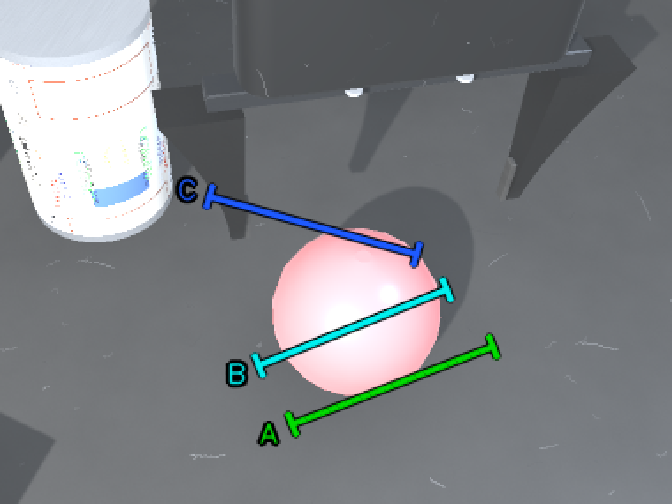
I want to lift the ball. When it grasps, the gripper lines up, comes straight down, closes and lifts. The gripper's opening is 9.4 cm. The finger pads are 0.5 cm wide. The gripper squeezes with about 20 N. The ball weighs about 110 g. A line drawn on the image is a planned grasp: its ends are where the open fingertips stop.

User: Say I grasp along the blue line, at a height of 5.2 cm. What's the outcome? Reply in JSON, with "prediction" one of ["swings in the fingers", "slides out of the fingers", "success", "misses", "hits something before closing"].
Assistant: {"prediction": "hits something before closing"}
